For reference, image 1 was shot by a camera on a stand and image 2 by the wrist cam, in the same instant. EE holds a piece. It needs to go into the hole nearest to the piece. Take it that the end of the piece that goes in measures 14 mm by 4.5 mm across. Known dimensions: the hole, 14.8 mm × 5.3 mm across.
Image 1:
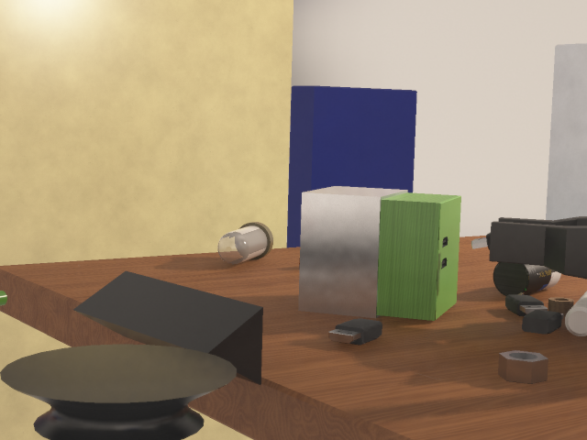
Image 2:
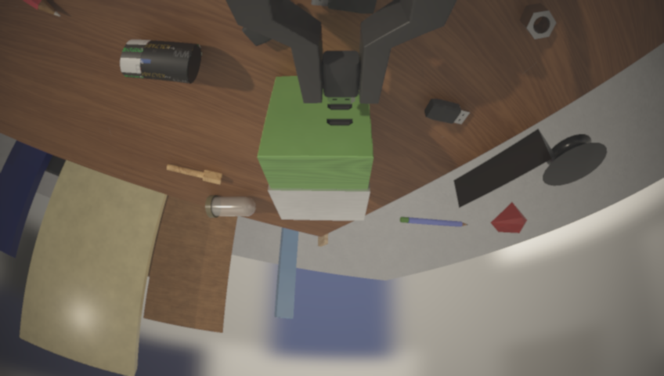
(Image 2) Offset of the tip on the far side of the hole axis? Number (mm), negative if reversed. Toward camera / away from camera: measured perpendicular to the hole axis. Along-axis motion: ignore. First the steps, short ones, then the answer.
Image 2: tip at (341, 100), hole at (339, 122)
Image 1: tip at (473, 243), hole at (445, 241)
Let g be the gap along the axis, d the offset away from image 2's camera, and s the offset to the right in image 2
s ≈ 0.7 mm
In image 2 it looks 11.2 mm out along the axis: 0.68 g + 0.74 d = 11.2
In image 1 it looks 16.1 mm out along the axis: 0.98 g + 0.03 d - 0.2 s = 16.1
Solving: g = 16.6 mm, d = -0.1 mm
=> -0.1
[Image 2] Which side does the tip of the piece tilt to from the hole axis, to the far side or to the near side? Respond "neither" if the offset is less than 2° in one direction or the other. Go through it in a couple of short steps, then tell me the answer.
Tip at (341, 100)
30 mm back along its center line: (340, 61)
If it were straight, that would be at (341, 51)
The difference has a component of 8.9 px to the near side
At about 1.27 px/mm, that's 8.9 / 1.27 = 7.0 mm
Its back end leans asin(7.0 / 30) = 13° that way, so its tip points to the far side
=> Far side
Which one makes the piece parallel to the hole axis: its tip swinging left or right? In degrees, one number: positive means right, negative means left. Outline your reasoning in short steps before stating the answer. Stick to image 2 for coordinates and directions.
Tip at (341, 100)
30 mm back along its center line: (340, 61)
If it were straight, that would be at (341, 51)
The difference has a component of 0.4 px left
At about 2.36 px/mm, that's 0.4 / 2.36 = 0.2 mm
Its back end leans asin(0.2 / 30) = 0° that way
=> 0
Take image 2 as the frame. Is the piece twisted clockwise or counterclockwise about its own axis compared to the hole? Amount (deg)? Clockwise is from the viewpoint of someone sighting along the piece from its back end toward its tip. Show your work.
Across its tip, its midline runs from (327, 100) to (354, 100)
Matched to the hole, that would run from (327, 100) to (354, 100)
So it's rolled about 0°
=> 0°
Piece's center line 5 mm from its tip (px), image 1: (482, 242)
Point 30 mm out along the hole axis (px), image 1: (497, 245)
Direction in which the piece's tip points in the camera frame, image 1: [-0.92, 0.17, 0.35]
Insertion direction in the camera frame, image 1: [-0.94, -0.06, 0.34]
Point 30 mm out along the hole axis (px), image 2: (339, 80)
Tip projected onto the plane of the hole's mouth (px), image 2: (340, 122)
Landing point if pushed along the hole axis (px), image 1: (444, 241)
